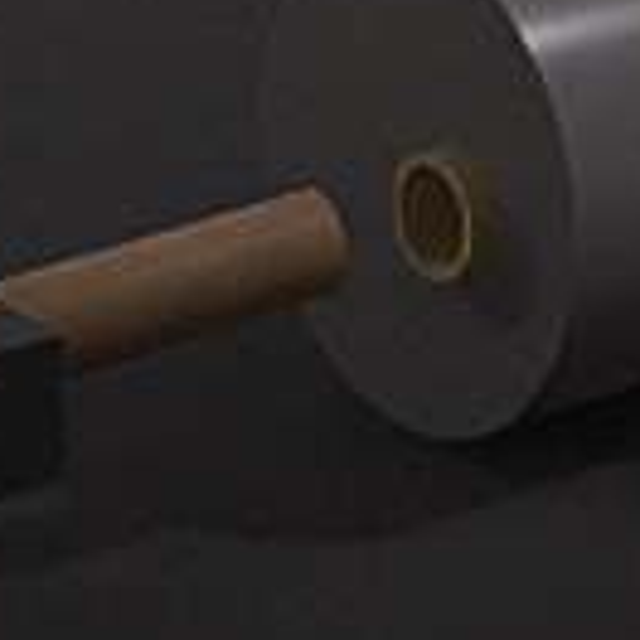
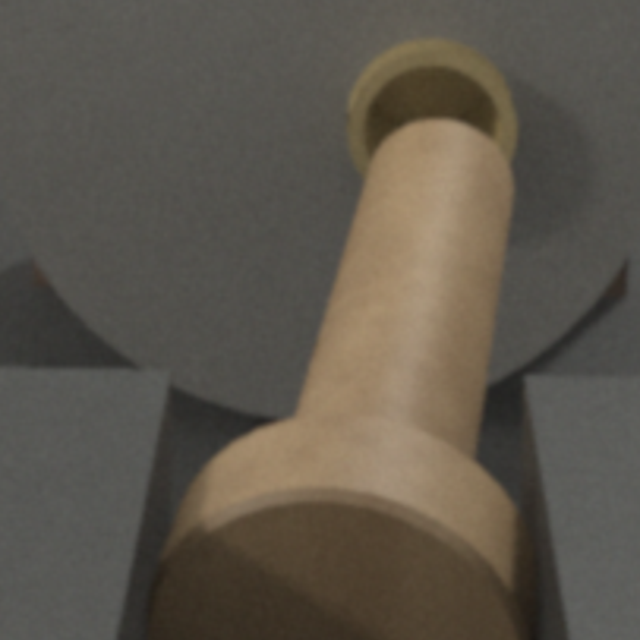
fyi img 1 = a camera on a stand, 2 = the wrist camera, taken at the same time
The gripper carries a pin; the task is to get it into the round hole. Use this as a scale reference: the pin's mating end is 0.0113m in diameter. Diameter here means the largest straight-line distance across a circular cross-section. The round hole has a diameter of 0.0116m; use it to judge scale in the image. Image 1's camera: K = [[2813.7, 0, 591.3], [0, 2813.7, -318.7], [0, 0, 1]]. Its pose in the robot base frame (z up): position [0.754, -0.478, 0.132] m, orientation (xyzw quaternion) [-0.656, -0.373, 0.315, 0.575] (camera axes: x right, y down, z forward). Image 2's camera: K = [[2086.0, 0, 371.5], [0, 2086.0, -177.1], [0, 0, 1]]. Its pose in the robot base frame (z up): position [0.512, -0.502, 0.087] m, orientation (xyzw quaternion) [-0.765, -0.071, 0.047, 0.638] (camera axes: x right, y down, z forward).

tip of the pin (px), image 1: (322, 240)
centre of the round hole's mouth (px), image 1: (430, 217)
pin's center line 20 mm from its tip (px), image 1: (152, 293)
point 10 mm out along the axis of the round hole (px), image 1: (358, 236)
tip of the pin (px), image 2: (440, 186)
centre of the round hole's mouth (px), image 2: (432, 131)
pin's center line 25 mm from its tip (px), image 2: (402, 355)
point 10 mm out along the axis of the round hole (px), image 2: (436, 172)
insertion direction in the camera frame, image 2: [0.00, -0.18, 0.98]
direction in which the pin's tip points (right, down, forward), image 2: [0.13, -0.28, 0.95]
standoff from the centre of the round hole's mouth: 15 mm
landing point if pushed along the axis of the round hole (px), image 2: (434, 124)
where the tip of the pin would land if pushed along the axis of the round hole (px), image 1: (431, 212)
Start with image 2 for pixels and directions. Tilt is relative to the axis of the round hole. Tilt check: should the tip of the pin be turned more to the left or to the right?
left
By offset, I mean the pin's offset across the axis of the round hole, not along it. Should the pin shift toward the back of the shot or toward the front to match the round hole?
Toward the back
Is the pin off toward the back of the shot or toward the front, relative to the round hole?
Toward the front
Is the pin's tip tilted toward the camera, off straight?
Yes.
